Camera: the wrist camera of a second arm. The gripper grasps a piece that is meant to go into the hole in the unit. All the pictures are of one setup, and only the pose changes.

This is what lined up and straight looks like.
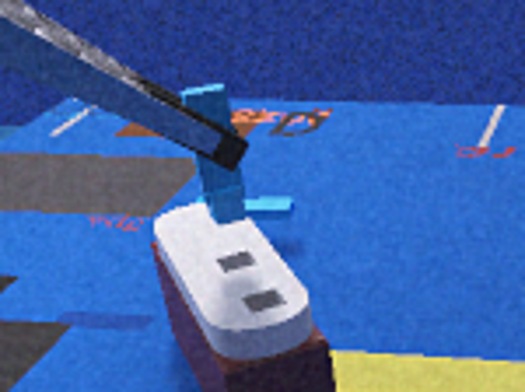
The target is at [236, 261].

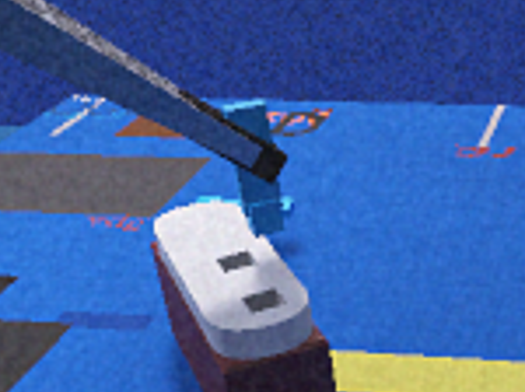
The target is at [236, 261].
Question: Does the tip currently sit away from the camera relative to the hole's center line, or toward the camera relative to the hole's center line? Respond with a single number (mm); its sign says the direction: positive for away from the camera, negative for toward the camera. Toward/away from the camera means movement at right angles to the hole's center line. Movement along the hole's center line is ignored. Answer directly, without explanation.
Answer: 2.0
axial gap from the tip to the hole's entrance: 6.4 mm

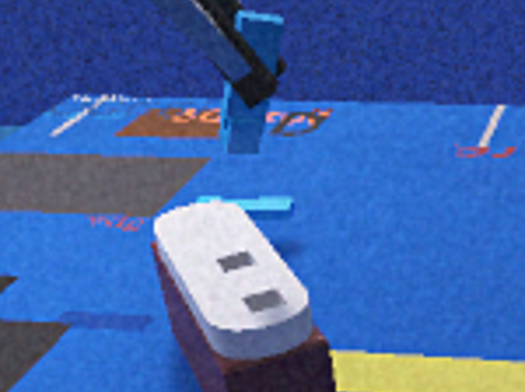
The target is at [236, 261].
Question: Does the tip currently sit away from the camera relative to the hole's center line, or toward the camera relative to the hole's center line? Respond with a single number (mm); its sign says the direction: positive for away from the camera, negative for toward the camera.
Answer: 1.1
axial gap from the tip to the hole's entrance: 28.2 mm

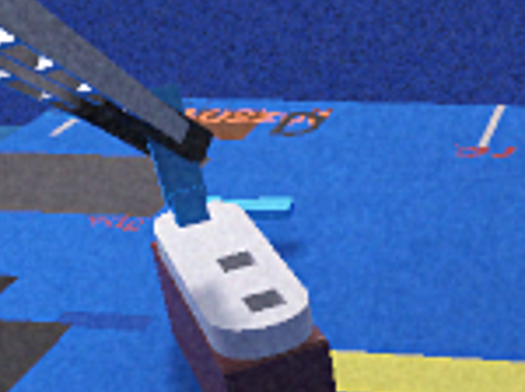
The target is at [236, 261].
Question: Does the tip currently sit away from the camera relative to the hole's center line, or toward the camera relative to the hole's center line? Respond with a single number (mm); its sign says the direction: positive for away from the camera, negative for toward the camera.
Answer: -1.8
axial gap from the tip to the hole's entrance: 12.6 mm

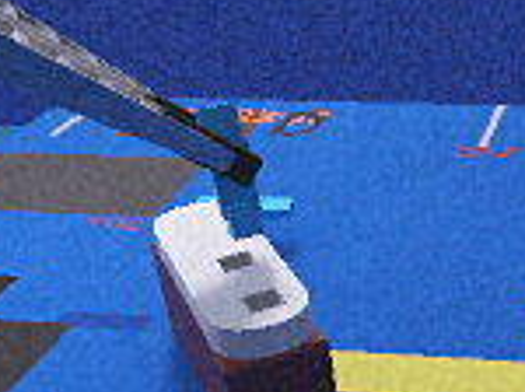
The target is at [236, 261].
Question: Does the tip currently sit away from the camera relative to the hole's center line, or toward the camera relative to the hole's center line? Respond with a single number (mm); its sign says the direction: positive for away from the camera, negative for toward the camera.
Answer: 0.9
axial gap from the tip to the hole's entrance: 5.7 mm

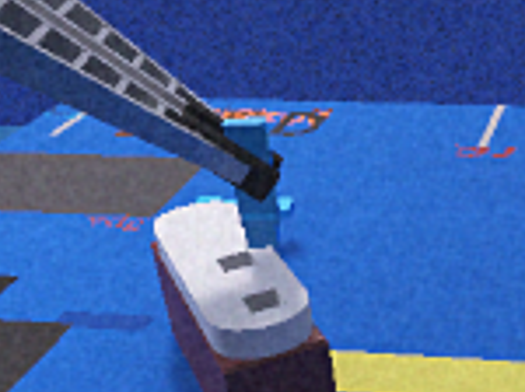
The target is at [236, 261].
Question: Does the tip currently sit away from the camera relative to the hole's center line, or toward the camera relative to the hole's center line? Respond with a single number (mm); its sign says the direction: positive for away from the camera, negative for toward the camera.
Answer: 3.0
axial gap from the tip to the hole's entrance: 2.8 mm

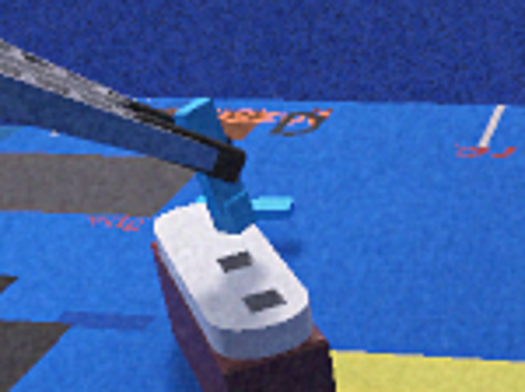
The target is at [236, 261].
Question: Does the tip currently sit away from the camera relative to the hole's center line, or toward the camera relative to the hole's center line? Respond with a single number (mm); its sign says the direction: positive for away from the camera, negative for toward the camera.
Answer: 2.9
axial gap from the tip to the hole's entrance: 7.6 mm

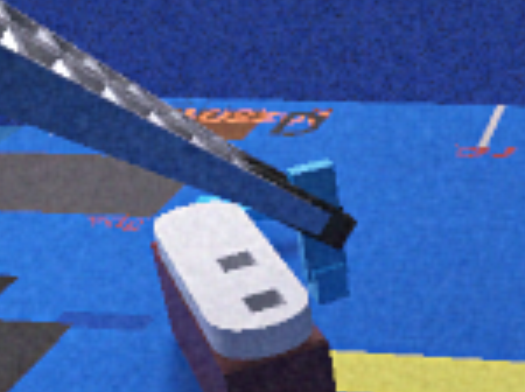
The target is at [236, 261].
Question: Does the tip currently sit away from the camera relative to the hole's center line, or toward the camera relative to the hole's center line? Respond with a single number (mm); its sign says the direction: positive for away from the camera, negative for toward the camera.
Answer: -23.7
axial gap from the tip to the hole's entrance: 0.2 mm
